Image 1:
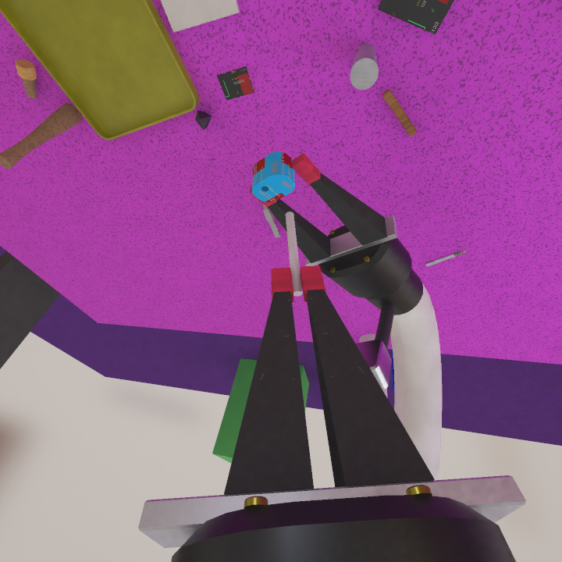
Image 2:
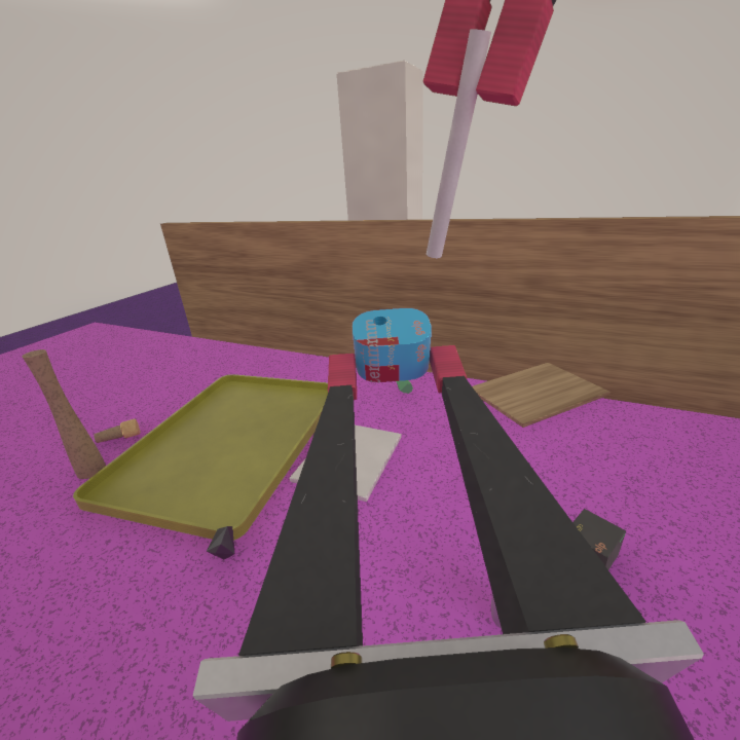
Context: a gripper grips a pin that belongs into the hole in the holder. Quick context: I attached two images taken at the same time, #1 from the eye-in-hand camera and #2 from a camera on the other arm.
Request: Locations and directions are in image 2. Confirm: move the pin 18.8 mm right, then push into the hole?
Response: No. That move goes the wrong way. Tilt the pin's tail end 8° left and 7° toward the camera, pivoting on its tip. Move the pin 18.8 mm left. Then slide it straight in.
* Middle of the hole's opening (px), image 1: (264, 188)
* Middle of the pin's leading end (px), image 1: (289, 214)
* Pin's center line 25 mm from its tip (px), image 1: (292, 246)
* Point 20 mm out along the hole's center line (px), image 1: (264, 213)
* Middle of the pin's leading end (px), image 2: (433, 254)
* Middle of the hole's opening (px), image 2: (380, 320)
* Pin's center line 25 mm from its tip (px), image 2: (451, 172)
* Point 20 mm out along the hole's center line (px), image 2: (378, 275)
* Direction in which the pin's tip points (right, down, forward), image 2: [-0.10, 0.77, 0.63]
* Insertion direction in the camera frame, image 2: [0.05, 0.70, 0.72]
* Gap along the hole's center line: 27.9 mm
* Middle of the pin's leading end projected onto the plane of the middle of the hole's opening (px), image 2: (429, 321)
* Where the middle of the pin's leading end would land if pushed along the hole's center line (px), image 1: (288, 178)

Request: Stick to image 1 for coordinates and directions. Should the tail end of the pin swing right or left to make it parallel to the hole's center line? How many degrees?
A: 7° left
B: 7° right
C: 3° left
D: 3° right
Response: C

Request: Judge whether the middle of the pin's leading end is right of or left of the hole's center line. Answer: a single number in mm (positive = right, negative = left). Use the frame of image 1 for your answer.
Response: 15.9
